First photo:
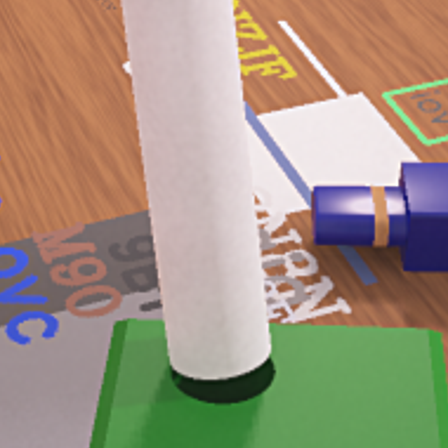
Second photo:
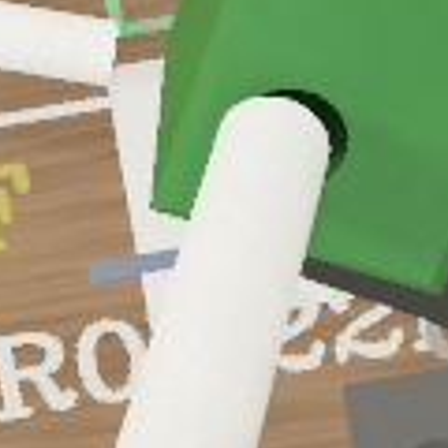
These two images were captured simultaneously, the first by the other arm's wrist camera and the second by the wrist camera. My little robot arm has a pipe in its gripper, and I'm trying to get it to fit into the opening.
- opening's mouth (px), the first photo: (223, 370)
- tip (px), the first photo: (220, 352)
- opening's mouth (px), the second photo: (290, 140)

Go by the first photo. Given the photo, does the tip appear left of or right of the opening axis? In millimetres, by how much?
0 mm

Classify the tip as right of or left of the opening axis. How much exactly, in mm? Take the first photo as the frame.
0 mm

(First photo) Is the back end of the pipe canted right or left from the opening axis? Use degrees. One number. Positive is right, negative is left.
-7

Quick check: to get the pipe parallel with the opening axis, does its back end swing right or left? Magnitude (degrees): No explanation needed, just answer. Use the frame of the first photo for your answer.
right, 7°
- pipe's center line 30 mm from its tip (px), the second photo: (202, 392)
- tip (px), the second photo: (273, 144)
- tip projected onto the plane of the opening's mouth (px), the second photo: (273, 138)

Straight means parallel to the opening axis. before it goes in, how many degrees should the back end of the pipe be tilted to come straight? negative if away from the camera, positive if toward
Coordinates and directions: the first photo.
+7°

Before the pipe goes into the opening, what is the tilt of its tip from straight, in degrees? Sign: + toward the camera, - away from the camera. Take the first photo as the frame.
+7°

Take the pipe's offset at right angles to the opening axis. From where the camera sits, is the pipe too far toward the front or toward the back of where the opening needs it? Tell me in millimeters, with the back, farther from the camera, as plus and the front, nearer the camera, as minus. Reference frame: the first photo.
+1 mm

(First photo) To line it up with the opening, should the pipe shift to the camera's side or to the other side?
the camera's side
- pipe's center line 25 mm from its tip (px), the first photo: (186, 74)
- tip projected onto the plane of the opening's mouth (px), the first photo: (220, 361)
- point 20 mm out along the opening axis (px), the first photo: (227, 163)

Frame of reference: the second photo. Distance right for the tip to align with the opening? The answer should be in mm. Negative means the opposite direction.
1

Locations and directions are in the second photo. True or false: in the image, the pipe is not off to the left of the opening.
False
